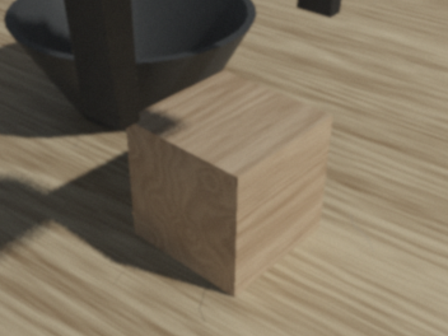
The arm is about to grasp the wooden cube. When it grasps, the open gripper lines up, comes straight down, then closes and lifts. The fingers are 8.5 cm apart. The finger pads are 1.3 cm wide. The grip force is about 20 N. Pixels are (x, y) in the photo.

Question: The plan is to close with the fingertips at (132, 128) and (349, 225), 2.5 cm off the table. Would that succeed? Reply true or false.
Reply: true
